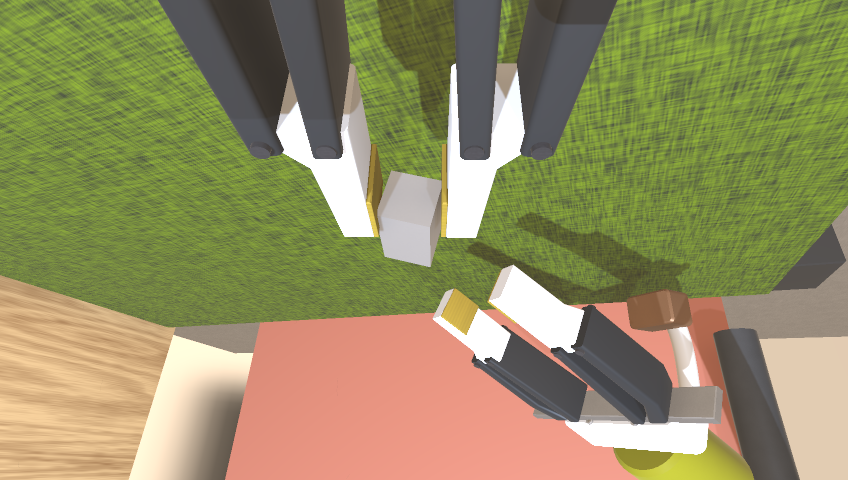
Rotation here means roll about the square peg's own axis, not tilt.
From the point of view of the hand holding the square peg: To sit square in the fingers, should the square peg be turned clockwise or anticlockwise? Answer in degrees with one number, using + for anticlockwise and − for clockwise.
13.6
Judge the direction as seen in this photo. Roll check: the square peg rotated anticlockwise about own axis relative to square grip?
no
